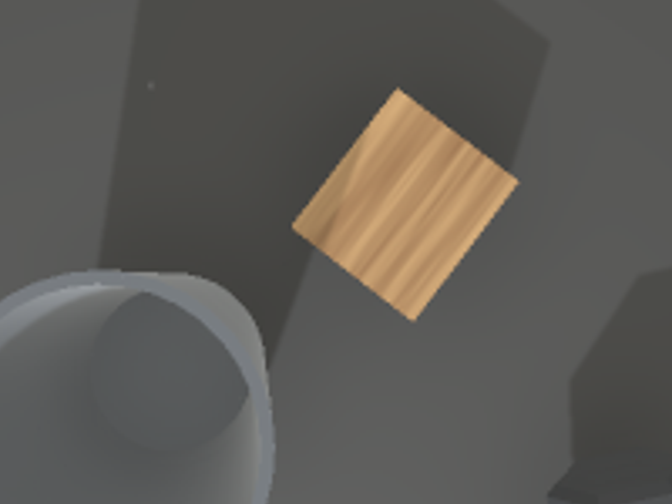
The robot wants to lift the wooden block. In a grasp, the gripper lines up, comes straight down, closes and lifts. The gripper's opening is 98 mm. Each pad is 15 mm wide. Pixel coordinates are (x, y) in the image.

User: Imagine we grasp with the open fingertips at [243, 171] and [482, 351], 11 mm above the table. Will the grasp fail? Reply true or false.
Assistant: false
